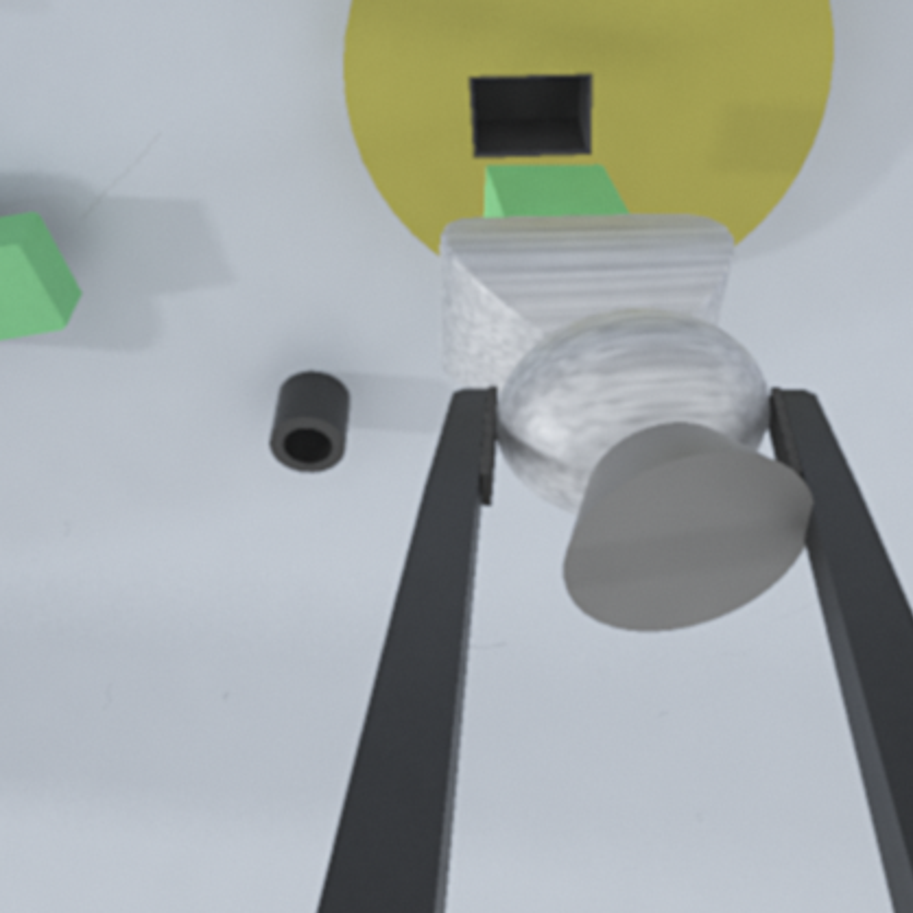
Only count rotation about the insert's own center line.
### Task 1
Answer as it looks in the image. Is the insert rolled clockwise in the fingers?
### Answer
Yes
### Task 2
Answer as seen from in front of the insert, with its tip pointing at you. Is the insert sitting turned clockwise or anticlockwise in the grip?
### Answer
Anticlockwise
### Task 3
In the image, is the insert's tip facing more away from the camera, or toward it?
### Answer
Away
